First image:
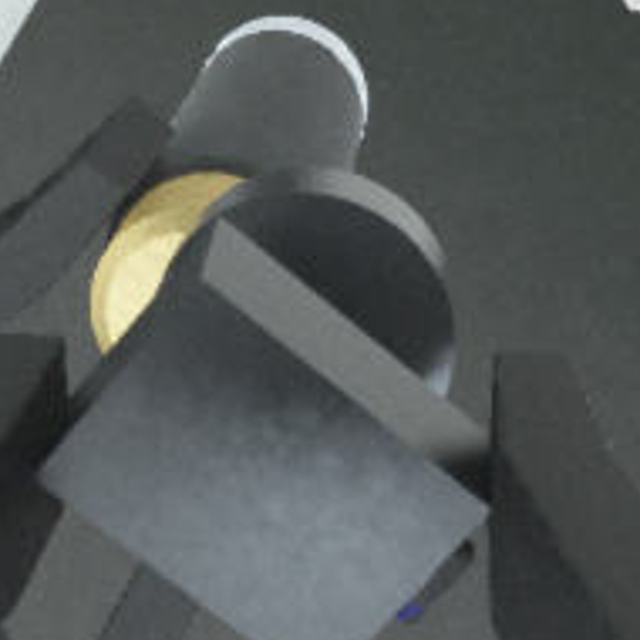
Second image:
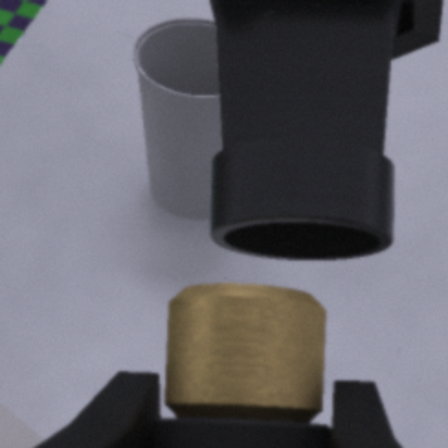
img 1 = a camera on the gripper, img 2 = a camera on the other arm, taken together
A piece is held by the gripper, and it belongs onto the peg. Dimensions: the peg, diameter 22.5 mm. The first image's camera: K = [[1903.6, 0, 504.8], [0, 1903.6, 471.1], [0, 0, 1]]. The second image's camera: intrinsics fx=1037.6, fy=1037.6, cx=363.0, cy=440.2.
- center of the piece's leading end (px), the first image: (311, 308)
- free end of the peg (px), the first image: (195, 317)
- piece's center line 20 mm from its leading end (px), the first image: (295, 370)
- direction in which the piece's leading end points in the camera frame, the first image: [-0.02, -0.35, 0.93]
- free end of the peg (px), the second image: (248, 293)
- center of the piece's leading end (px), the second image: (302, 241)
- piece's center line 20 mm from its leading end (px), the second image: (304, 114)
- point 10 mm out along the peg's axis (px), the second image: (251, 224)
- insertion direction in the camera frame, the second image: [-0.04, 1.00, -0.01]
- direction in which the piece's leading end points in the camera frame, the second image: [-0.01, 1.00, -0.04]
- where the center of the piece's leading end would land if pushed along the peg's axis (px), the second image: (299, 307)
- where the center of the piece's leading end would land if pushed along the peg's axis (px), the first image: (318, 277)
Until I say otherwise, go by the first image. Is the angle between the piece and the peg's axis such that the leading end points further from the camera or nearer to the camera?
further
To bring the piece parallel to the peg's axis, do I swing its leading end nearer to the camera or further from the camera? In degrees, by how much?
2° nearer
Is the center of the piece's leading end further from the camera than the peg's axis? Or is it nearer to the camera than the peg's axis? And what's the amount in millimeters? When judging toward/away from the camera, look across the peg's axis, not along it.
8.5 mm nearer
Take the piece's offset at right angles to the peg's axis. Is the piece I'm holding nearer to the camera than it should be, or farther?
It's nearer than it should be.
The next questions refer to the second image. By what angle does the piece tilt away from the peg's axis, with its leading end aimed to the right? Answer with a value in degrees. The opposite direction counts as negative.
1
